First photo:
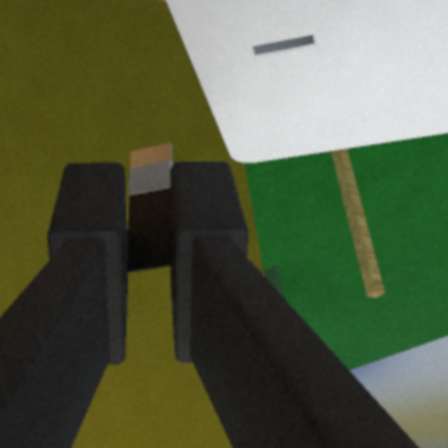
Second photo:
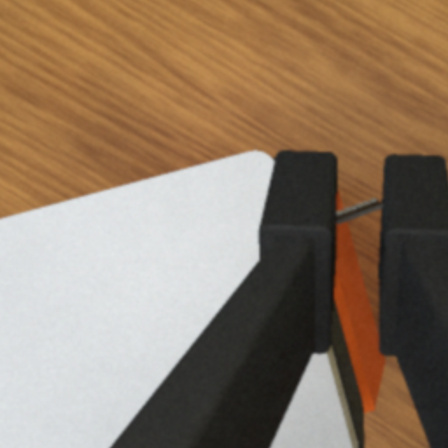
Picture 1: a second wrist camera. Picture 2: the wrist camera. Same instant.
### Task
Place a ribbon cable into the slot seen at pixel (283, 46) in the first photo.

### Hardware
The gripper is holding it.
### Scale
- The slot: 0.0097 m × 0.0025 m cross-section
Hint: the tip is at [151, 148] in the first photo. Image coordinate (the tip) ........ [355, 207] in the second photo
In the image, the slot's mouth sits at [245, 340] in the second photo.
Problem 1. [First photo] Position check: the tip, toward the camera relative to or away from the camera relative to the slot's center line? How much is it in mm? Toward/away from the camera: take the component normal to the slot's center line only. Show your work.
Tip at [151, 148], slot at [283, 46]
Gap along the axis ≈ 2.8 mm
Pushed straight in, it lands at [151, 136]
Its miss has a component of 79.7 px away from the camera
Scale that way ≈ 3.18 px/mm
Offset = 79.7 / 3.18 = 25.1 mm
Answer: 25.1 mm away
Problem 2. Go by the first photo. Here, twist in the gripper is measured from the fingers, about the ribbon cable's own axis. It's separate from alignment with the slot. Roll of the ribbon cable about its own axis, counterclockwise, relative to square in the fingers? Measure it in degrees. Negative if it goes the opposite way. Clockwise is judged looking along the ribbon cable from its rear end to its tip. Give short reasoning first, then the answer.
Across its tip, its midline runs from [132, 152] to [171, 144]
Square in the fingers, that would run from [130, 148] to [173, 149]
So it's rolled about 22° counterclockwise
Answer: +22
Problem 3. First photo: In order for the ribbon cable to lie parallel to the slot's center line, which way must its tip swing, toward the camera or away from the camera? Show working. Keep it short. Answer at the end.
If it were straight, the ribbon cable would be seen about 60° from end-on
It's seen about 54° from end-on
Its rear end leans 60 - 54 = 6° toward the camera, so its tip points away from the camera
Answer: toward
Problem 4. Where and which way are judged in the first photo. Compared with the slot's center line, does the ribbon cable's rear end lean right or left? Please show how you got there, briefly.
Tip at [151, 148]
20 mm back along its center line: [148, 239]
If it were straight, that would be at [153, 244]
The difference has a component of 3.3 px left
At about 5.53 px/mm, that's 3.3 / 5.53 = 0.6 mm
Its rear end leans asin(0.6 / 20) = 2° that way, so its tip points right
Answer: left
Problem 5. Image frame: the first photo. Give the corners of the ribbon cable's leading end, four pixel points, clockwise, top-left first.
[131, 151], [170, 142], [172, 146], [133, 154]
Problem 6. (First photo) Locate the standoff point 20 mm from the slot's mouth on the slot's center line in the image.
[297, 154]
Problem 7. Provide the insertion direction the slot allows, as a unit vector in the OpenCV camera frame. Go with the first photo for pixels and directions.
[-0.04, -0.90, 0.44]
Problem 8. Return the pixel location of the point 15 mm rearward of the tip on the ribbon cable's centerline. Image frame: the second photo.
[358, 211]
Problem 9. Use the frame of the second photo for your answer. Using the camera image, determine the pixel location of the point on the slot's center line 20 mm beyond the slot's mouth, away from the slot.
[228, 355]
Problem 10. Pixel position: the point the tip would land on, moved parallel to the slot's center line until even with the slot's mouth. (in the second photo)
[355, 208]
